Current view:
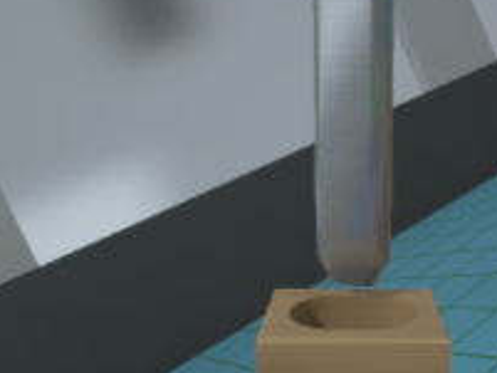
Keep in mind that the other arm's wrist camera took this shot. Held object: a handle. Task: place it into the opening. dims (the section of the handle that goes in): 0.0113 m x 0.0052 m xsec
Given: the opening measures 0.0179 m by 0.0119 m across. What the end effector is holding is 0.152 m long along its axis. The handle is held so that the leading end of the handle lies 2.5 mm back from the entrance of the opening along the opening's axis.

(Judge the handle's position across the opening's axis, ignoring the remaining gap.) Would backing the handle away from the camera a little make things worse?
Yes
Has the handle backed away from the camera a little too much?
Yes
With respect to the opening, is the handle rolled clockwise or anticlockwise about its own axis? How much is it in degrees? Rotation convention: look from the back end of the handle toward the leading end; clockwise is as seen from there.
22° clockwise
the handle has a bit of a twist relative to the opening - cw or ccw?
cw
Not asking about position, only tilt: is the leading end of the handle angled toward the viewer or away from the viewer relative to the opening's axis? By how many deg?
3° away
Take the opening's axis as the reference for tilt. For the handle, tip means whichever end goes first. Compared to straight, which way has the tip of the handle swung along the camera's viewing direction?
Away from the camera
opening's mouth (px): [353, 311]
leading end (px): [353, 281]
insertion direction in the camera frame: [0.00, 0.98, 0.18]
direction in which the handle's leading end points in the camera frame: [0.00, 0.97, 0.23]
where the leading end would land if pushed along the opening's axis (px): [353, 297]
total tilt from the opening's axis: 3°
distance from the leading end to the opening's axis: 5 mm
